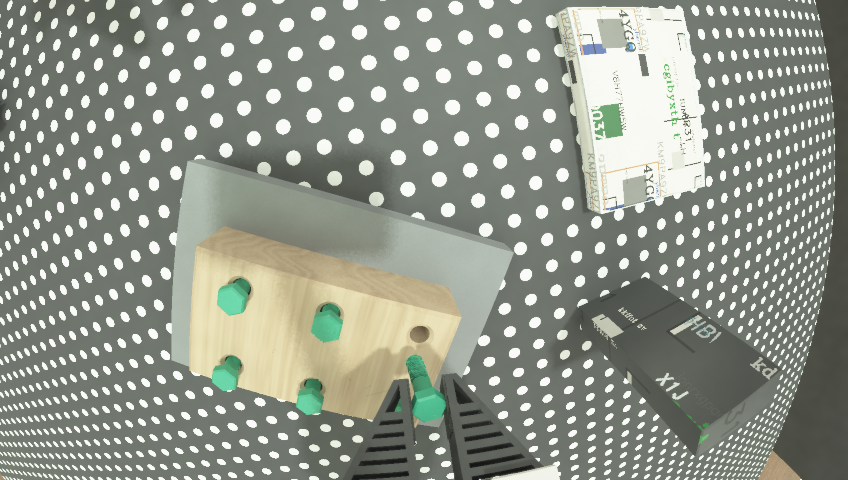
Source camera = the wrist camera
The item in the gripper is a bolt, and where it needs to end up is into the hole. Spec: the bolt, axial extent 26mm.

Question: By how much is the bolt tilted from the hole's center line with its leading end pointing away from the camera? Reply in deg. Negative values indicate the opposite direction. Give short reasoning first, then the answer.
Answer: If it were straight, the bolt would be seen about 35° from end-on
It's seen about 35° from end-on
Its tail end leans 35 - 35 = 0°
Final answer: 0

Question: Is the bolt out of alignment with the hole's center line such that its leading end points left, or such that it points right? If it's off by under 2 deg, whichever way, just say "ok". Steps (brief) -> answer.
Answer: Leading end at (414, 361)
20 mm back along its center line: (426, 398)
If it were straight, that would be at (420, 399)
The difference has a component of 5.8 px right
At about 3.43 px/mm, that's 5.8 / 3.43 = 1.7 mm
Its tail end leans asin(1.7 / 20) = 5° that way, so its leading end points left
Final answer: Left

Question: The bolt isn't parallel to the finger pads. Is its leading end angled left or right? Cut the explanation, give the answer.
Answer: Left

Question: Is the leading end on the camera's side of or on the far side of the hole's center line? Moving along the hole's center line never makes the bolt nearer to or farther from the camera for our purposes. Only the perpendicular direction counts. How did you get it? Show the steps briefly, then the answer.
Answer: Leading end at (414, 361), hole at (420, 336)
Gap along the axis ≈ 9.0 mm
Pushed straight in, it lands at (412, 347)
Its miss has a component of 9.3 px away from the camera
Scale that way ≈ 2.37 px/mm
Offset = 9.3 / 2.37 = 3.9 mm
Final answer: Far side
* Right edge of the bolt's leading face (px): (422, 359)
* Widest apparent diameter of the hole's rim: 20 px
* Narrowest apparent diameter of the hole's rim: 17 px
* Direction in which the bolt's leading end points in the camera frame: [-0.19, -0.27, 0.94]
